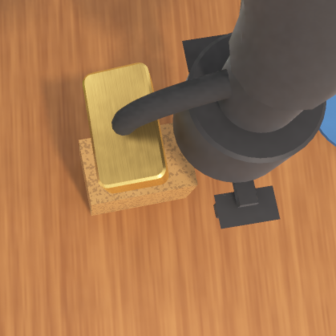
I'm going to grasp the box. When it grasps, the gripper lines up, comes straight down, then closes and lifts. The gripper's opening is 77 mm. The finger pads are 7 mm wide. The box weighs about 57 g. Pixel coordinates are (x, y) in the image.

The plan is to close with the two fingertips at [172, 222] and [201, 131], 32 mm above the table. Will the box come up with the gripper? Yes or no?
No
